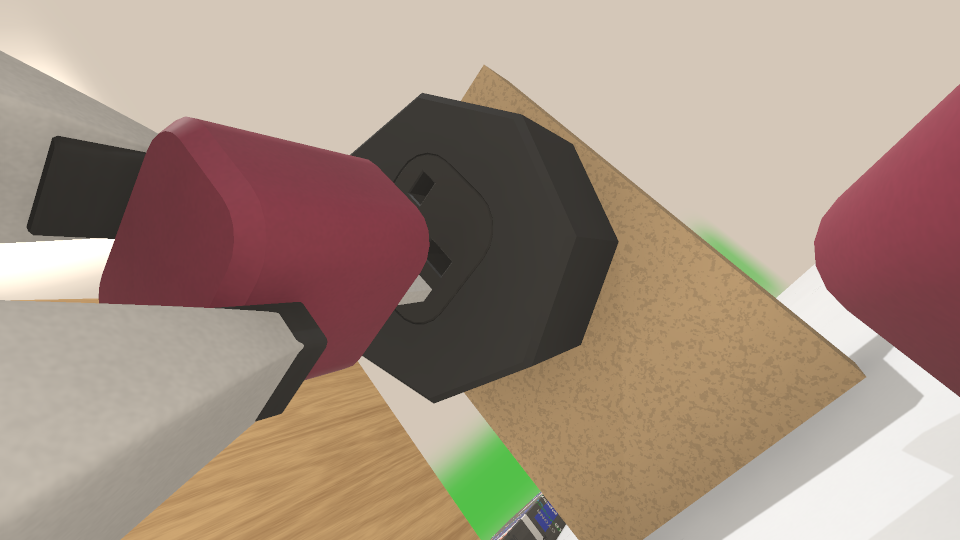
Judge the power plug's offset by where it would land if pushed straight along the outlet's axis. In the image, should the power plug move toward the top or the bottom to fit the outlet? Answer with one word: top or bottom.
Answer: top

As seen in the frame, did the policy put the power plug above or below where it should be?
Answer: Below

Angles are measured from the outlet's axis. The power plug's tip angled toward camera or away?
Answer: away

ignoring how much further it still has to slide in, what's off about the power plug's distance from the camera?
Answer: it's too close
